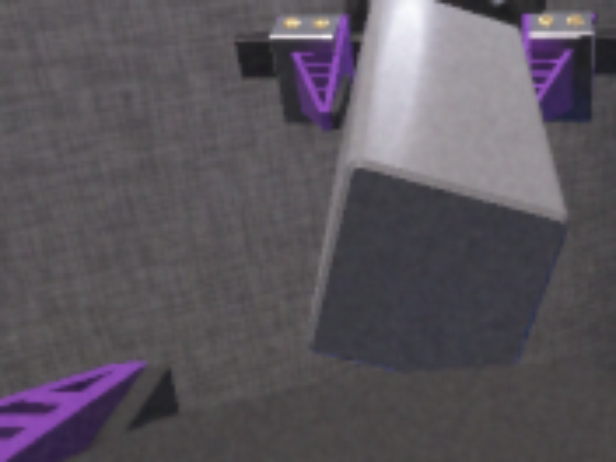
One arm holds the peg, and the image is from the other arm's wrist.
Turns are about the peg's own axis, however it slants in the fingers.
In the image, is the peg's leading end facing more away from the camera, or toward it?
toward
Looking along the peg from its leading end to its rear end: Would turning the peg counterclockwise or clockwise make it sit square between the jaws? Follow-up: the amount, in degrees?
counterclockwise, 19°
